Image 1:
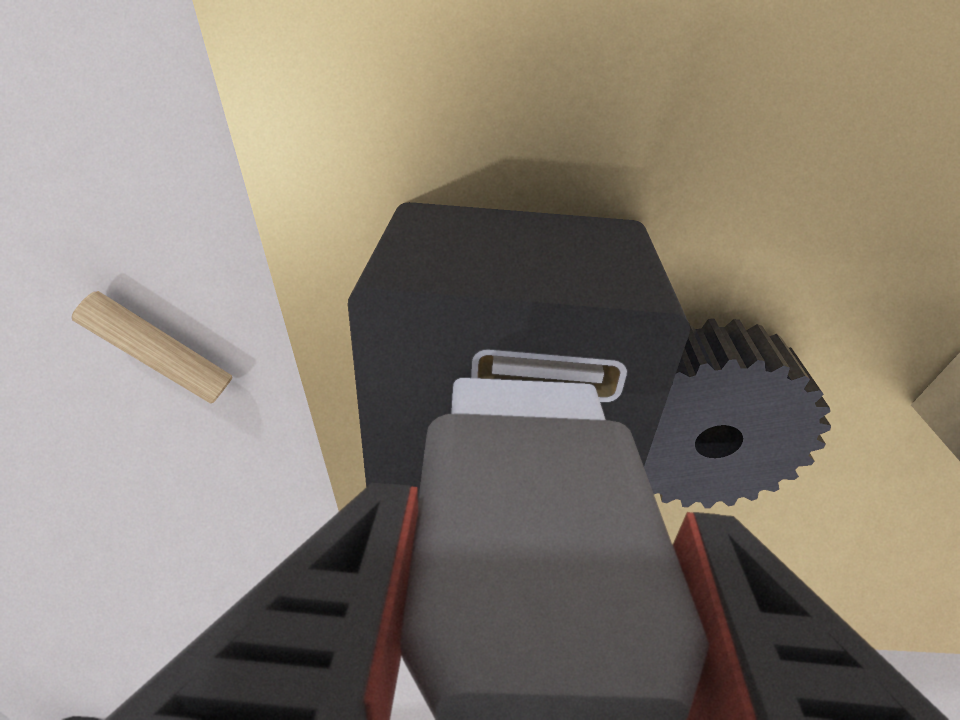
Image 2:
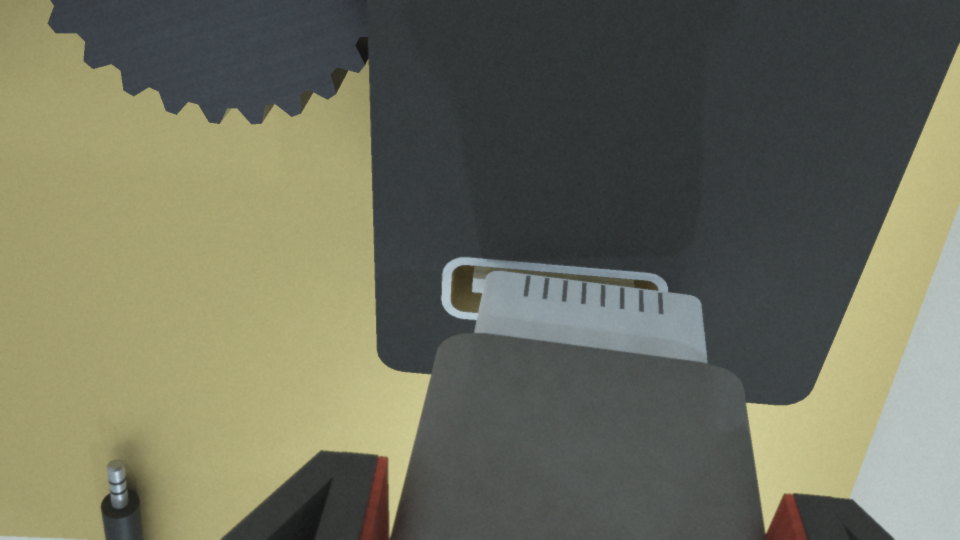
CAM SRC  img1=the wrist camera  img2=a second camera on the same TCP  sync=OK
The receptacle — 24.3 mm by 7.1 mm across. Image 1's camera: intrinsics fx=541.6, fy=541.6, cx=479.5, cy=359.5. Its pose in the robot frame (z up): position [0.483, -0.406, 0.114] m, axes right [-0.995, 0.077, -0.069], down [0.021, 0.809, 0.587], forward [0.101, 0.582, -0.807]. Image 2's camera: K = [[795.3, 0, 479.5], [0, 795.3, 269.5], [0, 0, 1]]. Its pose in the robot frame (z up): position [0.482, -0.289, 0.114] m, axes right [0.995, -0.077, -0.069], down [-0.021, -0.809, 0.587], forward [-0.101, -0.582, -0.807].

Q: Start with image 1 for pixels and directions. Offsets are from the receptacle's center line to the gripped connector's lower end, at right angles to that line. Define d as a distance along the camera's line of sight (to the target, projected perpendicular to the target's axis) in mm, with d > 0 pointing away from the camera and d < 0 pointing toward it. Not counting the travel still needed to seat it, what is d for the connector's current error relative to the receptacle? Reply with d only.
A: 1.5
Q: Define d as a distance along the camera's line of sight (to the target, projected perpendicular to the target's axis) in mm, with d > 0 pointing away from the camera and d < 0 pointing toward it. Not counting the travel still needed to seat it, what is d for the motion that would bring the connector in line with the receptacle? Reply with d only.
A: -1.5
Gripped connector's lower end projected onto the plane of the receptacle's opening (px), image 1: (523, 383)
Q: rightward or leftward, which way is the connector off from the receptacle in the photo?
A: leftward
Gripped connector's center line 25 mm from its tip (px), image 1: (537, 508)
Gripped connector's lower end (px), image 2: (589, 304)
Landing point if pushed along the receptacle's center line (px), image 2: (588, 285)
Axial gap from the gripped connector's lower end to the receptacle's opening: 3.5 mm
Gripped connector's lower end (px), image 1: (523, 396)
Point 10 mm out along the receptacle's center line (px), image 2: (553, 352)
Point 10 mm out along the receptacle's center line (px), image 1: (549, 415)
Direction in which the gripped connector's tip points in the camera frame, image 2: [0.14, -0.64, 0.76]
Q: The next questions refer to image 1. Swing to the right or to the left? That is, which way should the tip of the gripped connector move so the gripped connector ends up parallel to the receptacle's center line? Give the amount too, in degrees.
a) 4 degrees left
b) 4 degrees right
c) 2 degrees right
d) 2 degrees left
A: b
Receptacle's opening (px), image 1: (547, 376)
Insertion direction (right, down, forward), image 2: [0.07, -0.59, 0.81]
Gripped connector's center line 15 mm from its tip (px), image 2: (584, 405)
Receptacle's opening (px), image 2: (553, 296)
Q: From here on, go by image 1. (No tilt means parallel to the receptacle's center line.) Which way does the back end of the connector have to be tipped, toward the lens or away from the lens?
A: Away from the lens
